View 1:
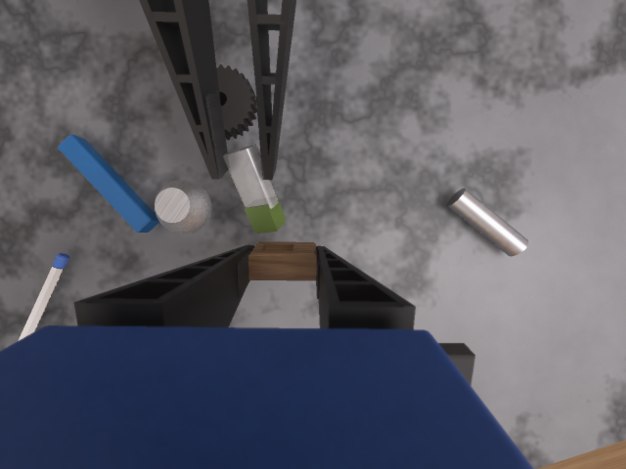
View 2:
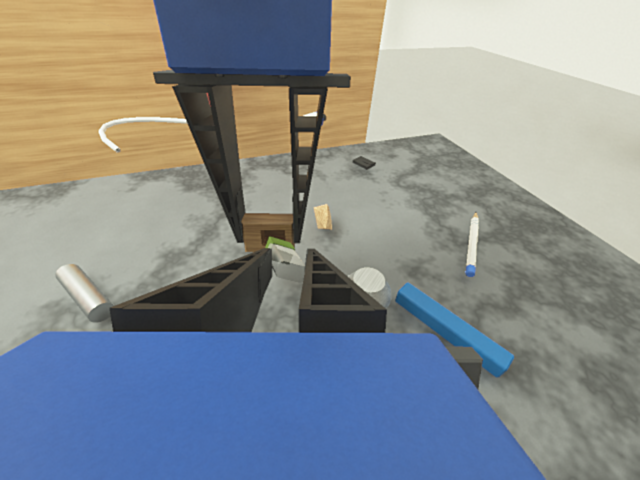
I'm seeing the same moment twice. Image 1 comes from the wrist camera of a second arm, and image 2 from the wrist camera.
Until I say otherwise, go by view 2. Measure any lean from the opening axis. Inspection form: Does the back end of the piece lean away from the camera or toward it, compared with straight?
The back end leans 17° toward the camera.
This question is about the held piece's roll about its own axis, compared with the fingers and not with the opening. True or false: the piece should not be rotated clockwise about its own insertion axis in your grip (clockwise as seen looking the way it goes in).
True
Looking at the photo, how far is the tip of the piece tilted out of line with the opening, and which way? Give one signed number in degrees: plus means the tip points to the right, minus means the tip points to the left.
-14°
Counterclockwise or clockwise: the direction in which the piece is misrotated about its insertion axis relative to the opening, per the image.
clockwise
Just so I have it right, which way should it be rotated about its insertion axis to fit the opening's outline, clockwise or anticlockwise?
Anticlockwise
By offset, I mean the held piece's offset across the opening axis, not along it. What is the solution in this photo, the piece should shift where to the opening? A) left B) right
A
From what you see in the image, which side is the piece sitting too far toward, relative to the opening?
The right
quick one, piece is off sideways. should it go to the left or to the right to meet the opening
to the left
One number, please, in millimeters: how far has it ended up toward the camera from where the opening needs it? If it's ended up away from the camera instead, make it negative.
+1.4 mm
